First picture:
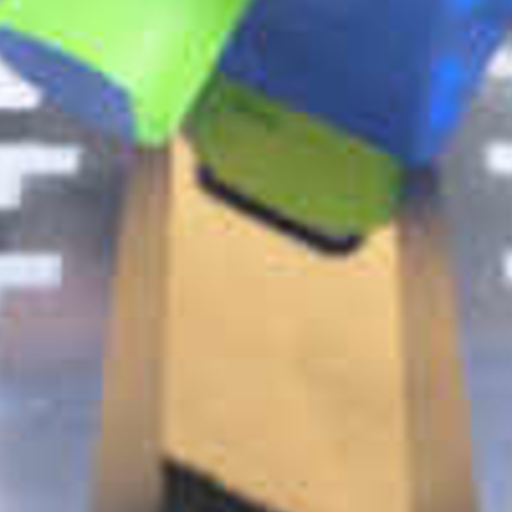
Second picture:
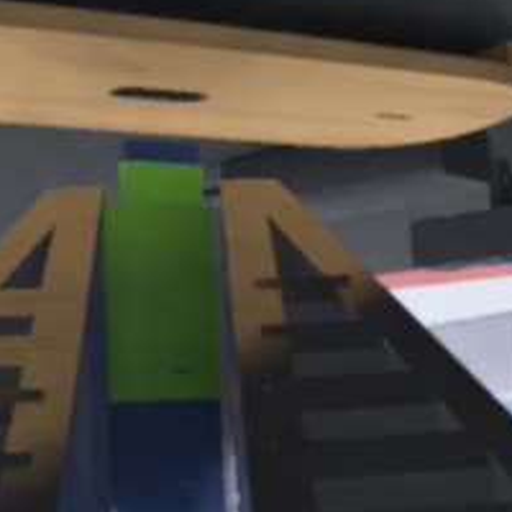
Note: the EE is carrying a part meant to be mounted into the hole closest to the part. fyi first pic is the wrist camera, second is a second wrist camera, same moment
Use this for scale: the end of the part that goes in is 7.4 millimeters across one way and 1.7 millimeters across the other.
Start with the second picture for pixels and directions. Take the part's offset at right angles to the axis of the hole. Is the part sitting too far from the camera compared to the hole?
No
